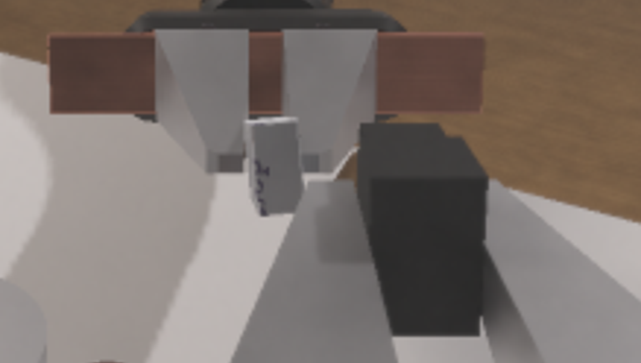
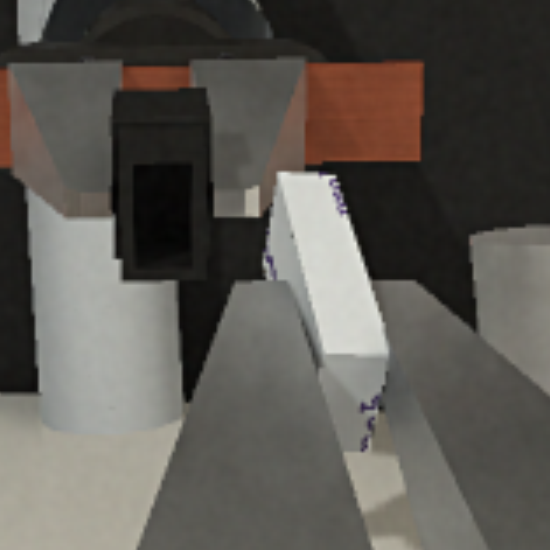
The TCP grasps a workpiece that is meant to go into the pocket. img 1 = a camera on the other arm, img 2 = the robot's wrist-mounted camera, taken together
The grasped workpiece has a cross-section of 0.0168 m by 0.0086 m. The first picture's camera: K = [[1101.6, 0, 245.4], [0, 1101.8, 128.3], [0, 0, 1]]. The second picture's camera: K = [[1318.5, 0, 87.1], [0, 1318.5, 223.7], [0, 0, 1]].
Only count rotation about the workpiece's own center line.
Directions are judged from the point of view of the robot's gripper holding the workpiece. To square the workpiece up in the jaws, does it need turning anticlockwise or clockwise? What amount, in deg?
anticlockwise, 6°
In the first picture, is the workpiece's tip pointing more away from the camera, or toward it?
toward
